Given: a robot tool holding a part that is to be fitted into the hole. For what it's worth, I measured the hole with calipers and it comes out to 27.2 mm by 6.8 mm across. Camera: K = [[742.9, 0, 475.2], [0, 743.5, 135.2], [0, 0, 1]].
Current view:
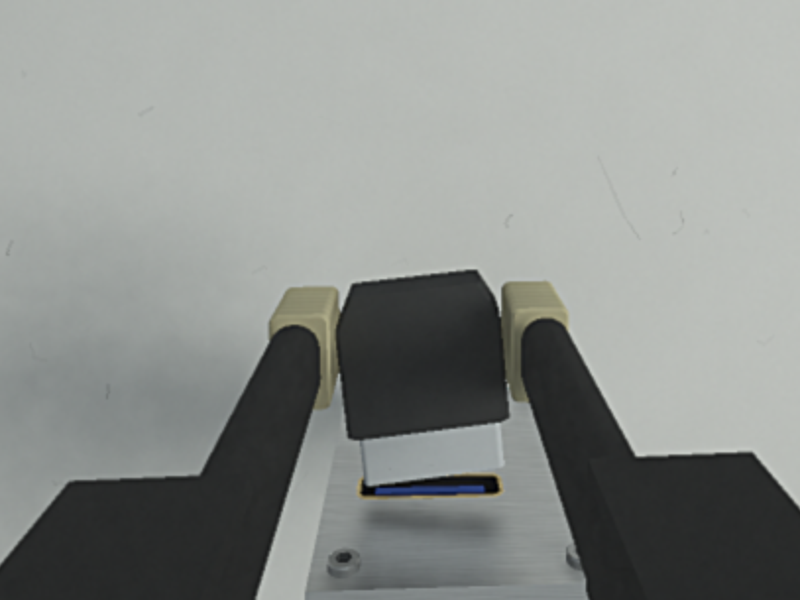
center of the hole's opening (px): x=430, y=485
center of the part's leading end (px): x=434, y=468
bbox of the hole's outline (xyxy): [359, 474, 500, 497]
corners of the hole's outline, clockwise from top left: x=362, y=477, x=497, y=474, x=500, y=494, x=359, y=497
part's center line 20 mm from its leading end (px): x=423, y=369
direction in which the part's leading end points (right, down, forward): [0.09, 0.99, 0.12]
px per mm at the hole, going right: 5.1
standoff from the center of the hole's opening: 5.4 mm
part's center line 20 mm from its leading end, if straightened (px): x=436, y=369
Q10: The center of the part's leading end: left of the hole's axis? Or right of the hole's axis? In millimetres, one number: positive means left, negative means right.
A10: -0.7
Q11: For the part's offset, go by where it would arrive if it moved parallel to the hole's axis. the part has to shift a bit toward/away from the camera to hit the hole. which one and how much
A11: away, 3.1 mm
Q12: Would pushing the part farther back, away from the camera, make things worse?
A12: No
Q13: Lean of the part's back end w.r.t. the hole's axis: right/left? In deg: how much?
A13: 6.8° left
